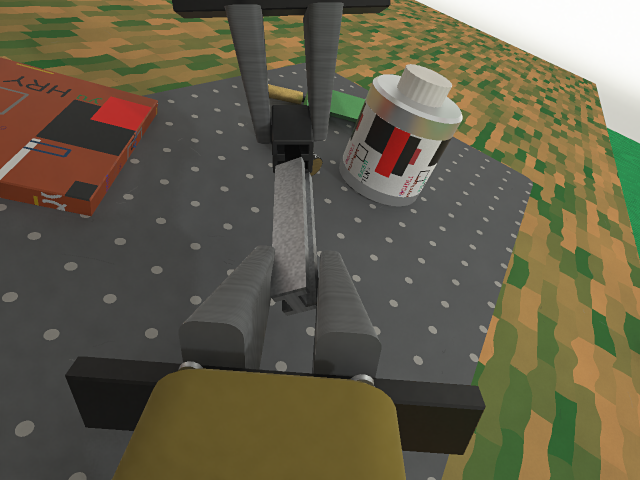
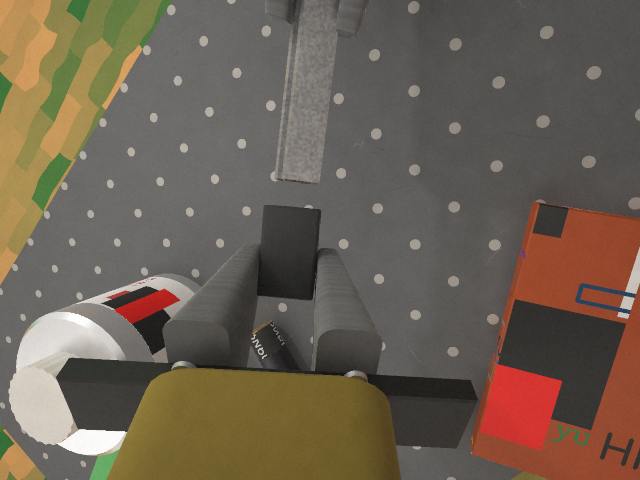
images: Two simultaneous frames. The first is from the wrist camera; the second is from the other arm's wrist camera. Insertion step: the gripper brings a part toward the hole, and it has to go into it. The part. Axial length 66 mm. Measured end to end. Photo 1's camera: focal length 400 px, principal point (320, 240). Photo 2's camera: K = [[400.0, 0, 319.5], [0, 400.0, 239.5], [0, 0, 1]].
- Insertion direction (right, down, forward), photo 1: [-0.09, -0.75, 0.66]
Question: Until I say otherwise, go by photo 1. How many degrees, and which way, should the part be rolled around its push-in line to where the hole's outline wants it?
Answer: 24° clockwise.
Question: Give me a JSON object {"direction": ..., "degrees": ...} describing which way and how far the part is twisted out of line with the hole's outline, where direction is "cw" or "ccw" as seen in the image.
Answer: {"direction": "ccw", "degrees": 24}
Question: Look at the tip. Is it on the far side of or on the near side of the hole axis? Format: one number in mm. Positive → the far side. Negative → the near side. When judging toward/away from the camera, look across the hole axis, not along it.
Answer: 0.8
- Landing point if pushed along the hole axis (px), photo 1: (293, 159)
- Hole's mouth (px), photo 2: (294, 207)
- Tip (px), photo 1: (293, 171)
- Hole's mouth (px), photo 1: (292, 157)
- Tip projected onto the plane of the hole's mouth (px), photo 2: (294, 207)
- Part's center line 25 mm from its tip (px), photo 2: (305, 103)
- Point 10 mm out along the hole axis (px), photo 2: (296, 176)
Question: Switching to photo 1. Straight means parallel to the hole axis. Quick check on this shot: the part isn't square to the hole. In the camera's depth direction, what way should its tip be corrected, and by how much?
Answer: Toward the camera, 2°
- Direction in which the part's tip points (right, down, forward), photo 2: [-0.12, 0.98, 0.12]
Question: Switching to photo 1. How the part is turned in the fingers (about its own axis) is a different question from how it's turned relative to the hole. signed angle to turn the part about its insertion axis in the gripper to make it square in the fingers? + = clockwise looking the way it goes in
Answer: +24°
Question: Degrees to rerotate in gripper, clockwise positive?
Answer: +24°
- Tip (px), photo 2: (296, 182)
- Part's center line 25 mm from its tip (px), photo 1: (294, 211)
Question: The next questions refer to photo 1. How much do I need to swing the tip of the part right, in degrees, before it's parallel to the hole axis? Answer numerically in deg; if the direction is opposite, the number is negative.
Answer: -2
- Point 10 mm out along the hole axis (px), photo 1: (293, 172)
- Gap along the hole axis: 8.0 mm
